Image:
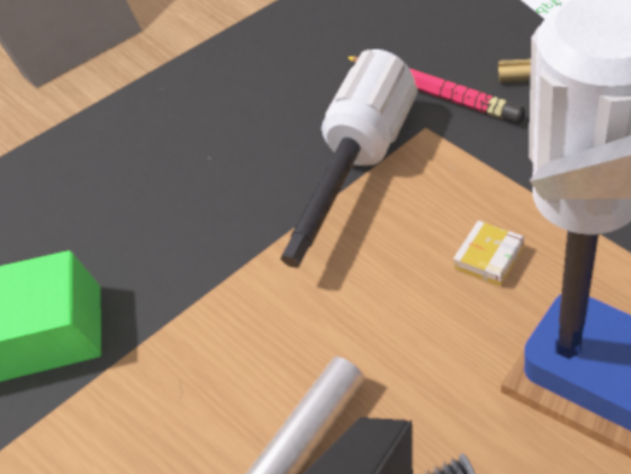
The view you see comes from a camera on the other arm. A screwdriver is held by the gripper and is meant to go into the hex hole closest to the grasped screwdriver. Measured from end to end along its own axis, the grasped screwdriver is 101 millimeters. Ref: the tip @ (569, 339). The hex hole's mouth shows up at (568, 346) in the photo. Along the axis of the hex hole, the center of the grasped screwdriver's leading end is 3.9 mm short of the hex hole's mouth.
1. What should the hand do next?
It's lined up and straight, so slide it straight in.
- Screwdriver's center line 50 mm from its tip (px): (583, 225)
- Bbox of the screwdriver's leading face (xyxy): [559, 330, 579, 348]
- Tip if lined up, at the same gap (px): (569, 339)
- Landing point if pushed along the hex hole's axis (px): (568, 346)
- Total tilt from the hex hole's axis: 0°
